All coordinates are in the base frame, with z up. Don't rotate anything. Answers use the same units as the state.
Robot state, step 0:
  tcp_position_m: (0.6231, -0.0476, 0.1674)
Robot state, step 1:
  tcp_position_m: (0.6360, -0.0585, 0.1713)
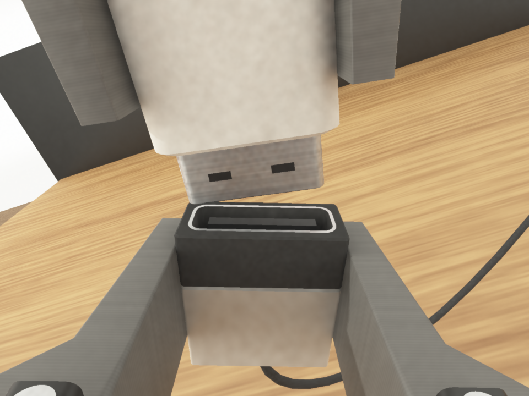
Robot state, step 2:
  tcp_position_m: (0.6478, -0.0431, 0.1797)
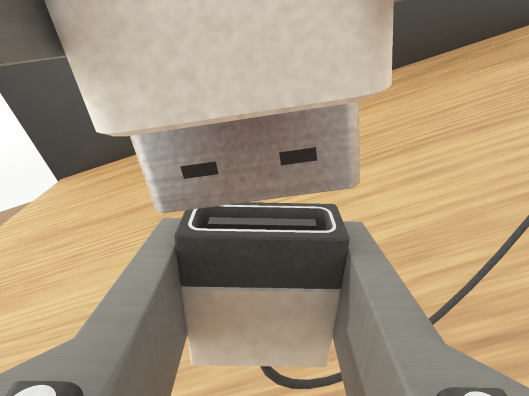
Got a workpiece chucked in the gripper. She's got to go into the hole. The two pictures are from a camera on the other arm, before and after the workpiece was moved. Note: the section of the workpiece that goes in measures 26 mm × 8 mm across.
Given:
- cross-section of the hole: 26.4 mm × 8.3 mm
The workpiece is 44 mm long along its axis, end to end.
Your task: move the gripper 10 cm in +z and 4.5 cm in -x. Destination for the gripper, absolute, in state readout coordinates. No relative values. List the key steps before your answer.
Now at (0.6478, -0.0431, 0.1797)
Move by (-0.0450, 0.0000, 0.1000)
x: 0.6478 - 0.0450 = 0.6028
y: -0.0431 + 0.0000 = -0.0431
z: 0.1797 + 0.1000 = 0.2797
So: (0.6028, -0.0431, 0.2797)
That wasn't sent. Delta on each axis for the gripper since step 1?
(0.0118, 0.0154, 0.0084)
